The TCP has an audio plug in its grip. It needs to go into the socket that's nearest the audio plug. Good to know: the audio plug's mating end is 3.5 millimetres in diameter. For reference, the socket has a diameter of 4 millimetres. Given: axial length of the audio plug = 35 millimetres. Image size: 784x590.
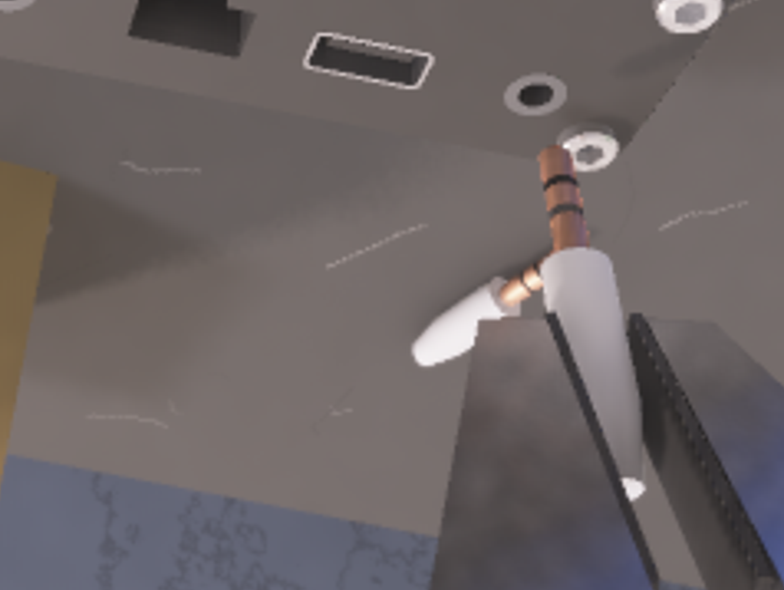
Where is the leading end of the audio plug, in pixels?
(554, 152)

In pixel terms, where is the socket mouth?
(535, 95)

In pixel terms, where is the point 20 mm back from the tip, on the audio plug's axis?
(586, 324)

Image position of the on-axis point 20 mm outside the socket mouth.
(567, 252)

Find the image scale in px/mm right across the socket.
9.1

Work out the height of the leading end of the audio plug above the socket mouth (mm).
7.2

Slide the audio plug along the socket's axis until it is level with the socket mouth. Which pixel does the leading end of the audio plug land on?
(543, 99)

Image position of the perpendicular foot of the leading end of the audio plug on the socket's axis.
(546, 147)

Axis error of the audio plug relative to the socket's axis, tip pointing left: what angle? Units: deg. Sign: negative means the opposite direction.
-1

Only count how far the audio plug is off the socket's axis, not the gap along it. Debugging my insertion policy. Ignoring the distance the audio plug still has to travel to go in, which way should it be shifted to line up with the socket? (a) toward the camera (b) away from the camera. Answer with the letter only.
a

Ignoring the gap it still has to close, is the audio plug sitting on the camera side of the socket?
No
